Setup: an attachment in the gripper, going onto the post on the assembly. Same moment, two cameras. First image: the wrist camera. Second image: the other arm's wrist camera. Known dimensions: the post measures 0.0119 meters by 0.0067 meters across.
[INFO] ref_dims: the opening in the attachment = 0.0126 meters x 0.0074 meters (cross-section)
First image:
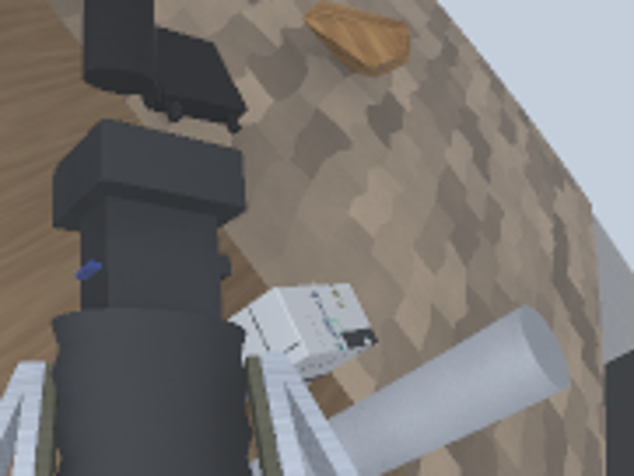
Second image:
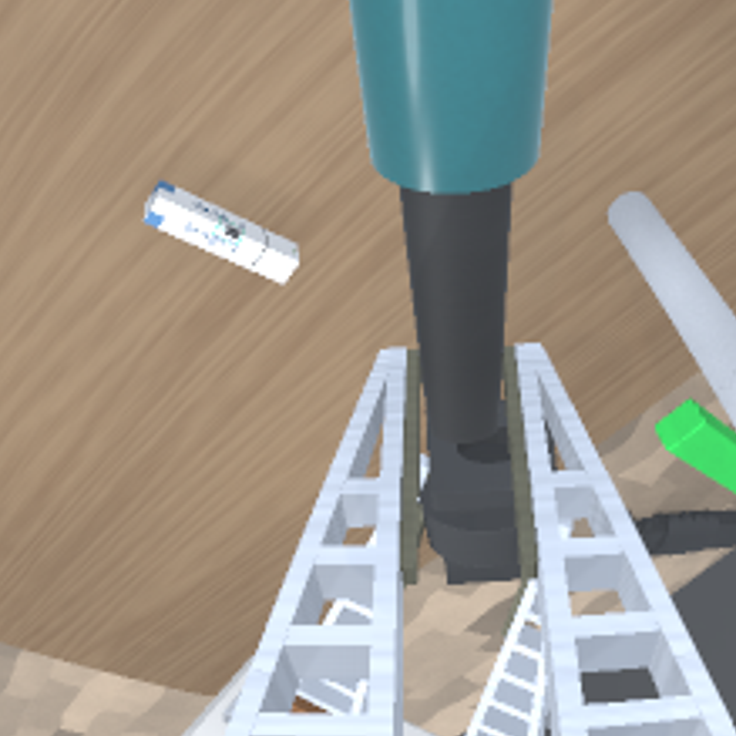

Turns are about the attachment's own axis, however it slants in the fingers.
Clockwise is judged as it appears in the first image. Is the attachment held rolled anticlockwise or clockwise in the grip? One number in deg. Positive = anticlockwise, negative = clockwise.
-28.9
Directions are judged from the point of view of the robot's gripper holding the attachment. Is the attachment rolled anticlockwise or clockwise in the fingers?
Clockwise
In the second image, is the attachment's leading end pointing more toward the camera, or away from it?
Toward
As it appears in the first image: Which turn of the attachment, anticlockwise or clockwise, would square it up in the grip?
Anticlockwise
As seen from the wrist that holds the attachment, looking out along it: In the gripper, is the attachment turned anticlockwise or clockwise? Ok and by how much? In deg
28.9° clockwise
